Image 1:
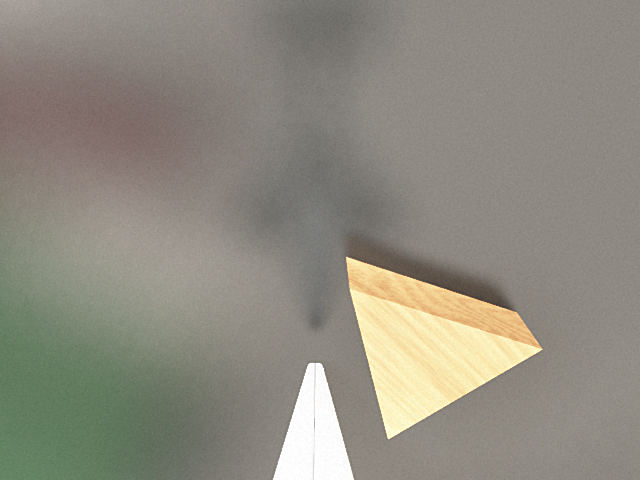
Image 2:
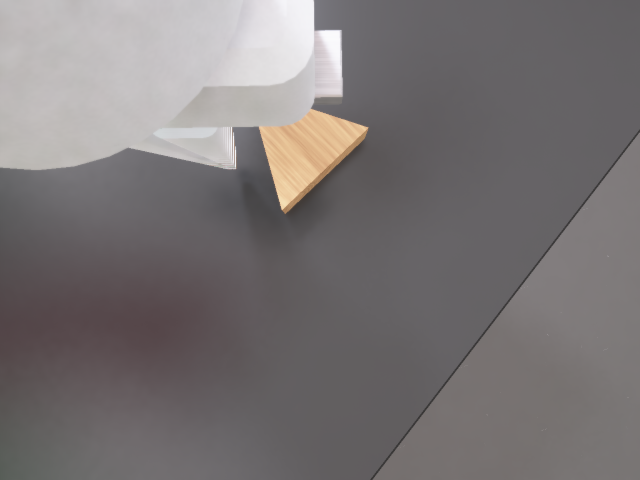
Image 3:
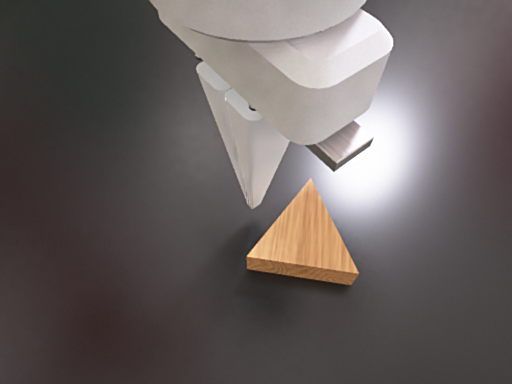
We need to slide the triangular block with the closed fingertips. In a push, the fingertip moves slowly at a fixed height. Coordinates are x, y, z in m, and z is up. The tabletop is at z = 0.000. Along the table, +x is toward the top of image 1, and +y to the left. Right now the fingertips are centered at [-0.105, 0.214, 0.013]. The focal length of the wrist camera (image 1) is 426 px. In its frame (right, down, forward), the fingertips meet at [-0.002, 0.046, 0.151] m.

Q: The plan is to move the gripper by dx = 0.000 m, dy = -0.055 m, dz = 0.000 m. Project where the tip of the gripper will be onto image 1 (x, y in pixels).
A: [468, 368]

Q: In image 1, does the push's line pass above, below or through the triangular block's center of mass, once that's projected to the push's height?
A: Below it

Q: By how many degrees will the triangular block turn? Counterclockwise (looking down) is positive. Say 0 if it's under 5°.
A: 38
